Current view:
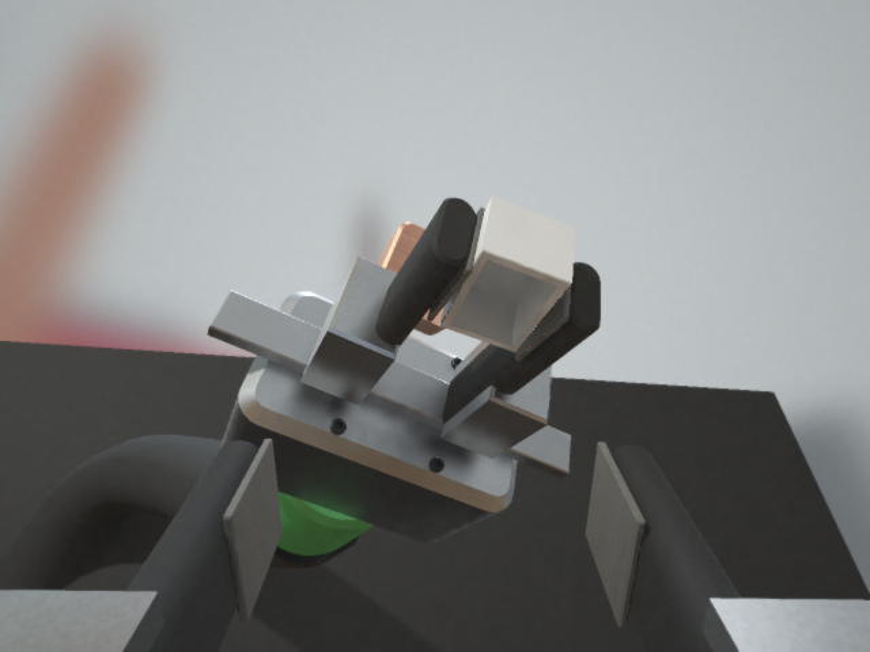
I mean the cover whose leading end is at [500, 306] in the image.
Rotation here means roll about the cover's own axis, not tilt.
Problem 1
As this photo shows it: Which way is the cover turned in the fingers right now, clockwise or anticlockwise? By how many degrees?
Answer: anticlockwise, 8°
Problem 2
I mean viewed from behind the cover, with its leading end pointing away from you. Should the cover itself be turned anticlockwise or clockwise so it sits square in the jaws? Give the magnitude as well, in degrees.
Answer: anticlockwise, 8°
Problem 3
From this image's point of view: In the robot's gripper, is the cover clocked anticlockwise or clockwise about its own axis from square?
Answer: anticlockwise
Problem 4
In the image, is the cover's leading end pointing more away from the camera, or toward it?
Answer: toward
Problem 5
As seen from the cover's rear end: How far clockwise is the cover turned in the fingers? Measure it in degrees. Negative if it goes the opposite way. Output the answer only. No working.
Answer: +8
